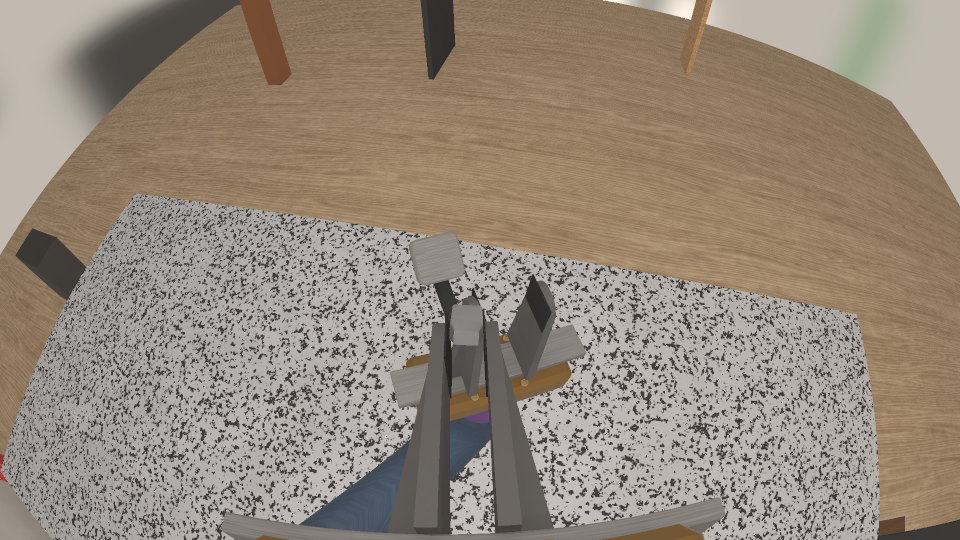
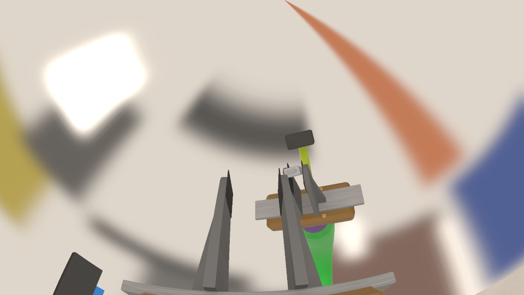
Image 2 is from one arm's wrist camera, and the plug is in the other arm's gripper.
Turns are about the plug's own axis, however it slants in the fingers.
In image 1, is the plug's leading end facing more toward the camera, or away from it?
away
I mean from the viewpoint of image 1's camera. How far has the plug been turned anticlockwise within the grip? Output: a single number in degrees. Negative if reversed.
-6
